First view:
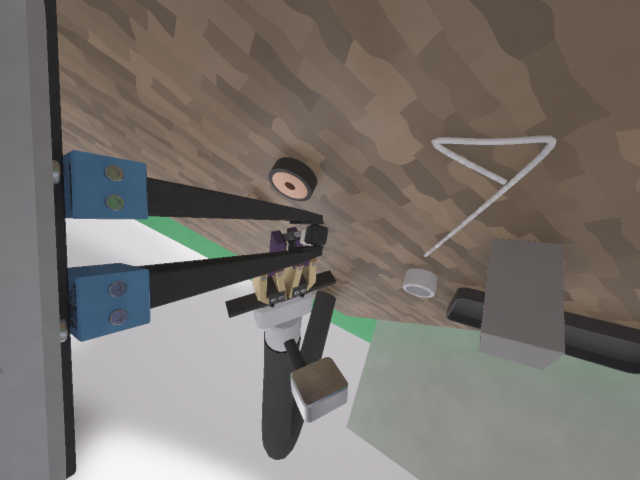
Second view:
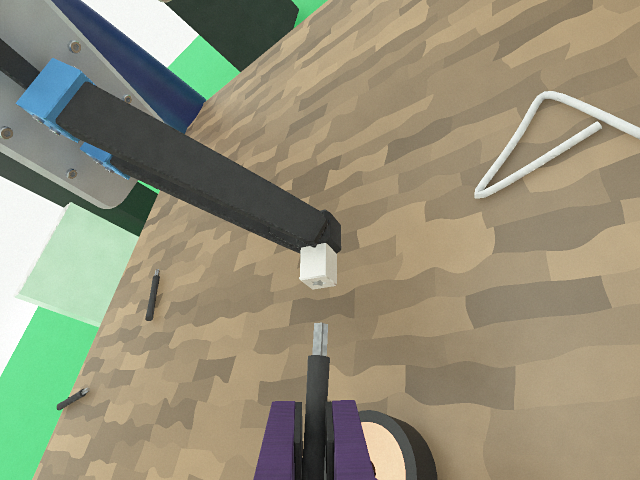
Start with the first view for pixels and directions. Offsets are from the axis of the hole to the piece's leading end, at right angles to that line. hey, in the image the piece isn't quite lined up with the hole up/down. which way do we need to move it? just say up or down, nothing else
down

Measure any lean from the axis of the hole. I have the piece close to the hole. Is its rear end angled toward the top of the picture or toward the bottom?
Top

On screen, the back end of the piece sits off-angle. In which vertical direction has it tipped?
Up

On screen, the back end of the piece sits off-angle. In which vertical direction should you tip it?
Down

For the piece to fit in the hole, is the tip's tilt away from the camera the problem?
Yes

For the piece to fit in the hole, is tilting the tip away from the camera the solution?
No

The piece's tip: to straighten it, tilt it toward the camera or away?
Toward, by 2°.
